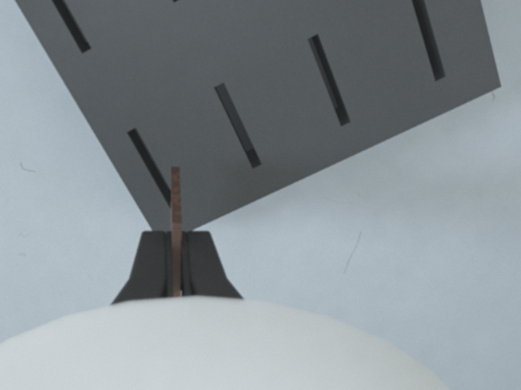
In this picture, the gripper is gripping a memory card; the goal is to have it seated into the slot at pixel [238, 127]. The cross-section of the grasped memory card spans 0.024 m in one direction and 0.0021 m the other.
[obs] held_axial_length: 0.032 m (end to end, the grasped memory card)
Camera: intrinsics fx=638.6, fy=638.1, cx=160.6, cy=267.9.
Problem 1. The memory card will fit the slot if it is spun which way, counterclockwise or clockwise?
counterclockwise

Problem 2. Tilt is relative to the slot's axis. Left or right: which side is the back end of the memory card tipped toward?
Left

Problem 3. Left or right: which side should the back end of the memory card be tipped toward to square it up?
Right

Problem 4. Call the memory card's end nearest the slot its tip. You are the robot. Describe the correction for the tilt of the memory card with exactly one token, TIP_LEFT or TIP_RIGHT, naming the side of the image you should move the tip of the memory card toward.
TIP_LEFT

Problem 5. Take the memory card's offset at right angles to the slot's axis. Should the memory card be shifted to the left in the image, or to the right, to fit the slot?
It should be shifted to the right.

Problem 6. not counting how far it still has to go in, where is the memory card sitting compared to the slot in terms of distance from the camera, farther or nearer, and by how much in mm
farther, 15.3 mm

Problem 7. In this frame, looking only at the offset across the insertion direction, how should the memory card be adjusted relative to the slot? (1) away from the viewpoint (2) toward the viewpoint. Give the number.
2
